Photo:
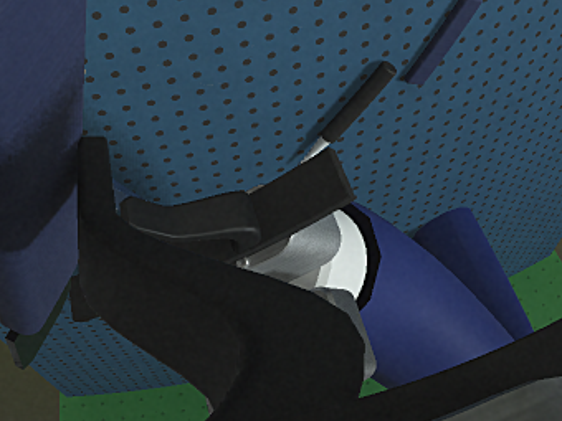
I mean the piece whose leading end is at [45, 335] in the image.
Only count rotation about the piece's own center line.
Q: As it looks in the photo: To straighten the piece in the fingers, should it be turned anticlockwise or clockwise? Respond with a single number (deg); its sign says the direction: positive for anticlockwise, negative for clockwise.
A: 25
